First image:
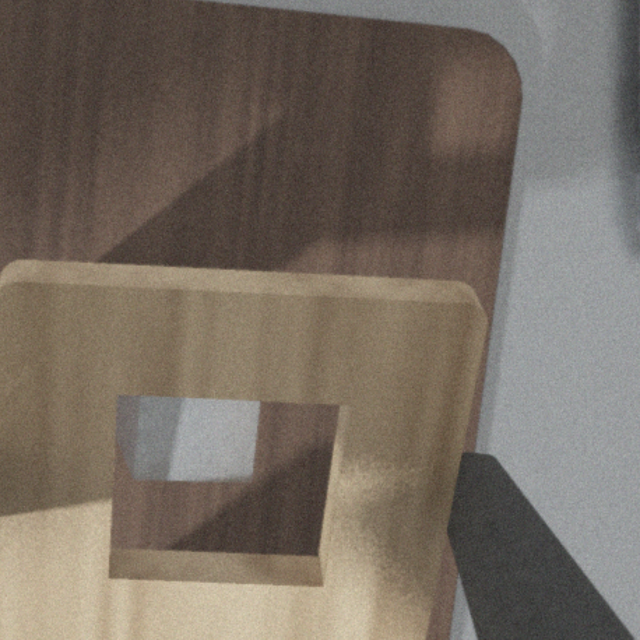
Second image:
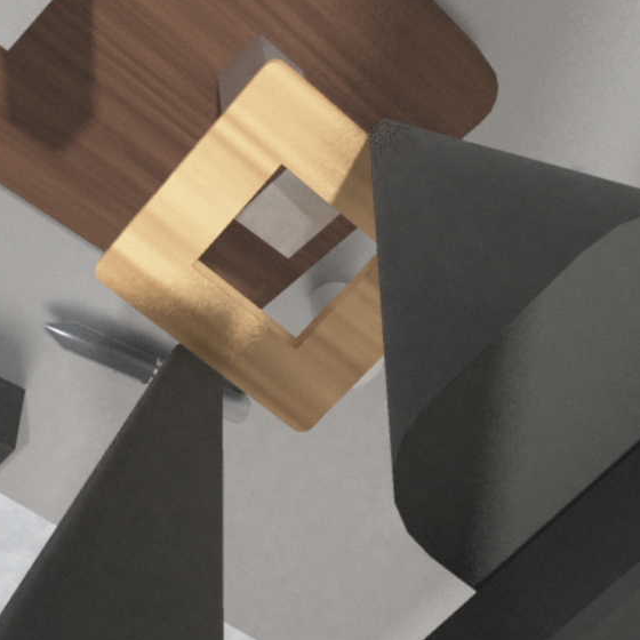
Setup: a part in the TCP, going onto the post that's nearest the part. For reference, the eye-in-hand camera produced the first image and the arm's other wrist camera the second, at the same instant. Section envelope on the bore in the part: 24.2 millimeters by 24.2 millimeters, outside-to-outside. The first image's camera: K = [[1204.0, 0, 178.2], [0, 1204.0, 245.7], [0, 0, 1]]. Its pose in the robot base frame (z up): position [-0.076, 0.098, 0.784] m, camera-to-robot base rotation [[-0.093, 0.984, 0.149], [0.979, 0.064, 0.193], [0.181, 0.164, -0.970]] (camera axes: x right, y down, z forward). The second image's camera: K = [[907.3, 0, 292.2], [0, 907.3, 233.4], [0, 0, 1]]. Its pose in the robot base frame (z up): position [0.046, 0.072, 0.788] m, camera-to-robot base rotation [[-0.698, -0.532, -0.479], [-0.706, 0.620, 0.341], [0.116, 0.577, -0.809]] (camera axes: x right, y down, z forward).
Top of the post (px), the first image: (198, 422)
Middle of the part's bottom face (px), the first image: (222, 466)
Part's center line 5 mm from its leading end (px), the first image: (224, 494)
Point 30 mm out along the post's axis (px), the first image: (259, 517)
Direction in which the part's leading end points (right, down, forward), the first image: [-0.01, -0.43, 0.90]
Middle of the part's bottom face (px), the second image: (289, 250)
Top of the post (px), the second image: (288, 214)
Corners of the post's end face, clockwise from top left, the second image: (233, 218), (288, 167), (342, 211), (288, 258)
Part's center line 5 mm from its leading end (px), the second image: (289, 259)
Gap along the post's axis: 12.0 mm
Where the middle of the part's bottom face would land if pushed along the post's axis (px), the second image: (282, 212)
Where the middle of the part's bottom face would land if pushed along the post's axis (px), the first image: (201, 432)

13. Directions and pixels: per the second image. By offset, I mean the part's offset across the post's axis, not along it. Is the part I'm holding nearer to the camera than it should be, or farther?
It's nearer than it should be.

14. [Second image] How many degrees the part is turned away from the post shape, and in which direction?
3° counterclockwise

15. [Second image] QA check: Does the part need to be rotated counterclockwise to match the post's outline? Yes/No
No

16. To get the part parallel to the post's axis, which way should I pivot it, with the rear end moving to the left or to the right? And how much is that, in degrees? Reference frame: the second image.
4° right

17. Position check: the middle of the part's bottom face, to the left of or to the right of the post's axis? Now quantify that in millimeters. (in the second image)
1.1 mm left

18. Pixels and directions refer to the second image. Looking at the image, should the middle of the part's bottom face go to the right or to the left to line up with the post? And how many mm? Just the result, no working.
1.1 mm right

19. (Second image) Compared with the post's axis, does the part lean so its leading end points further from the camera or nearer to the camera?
Further

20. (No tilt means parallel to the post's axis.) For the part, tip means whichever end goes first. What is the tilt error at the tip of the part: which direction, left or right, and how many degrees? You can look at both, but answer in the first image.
Right, 9°

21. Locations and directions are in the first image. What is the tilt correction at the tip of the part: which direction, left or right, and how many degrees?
Left, 9°
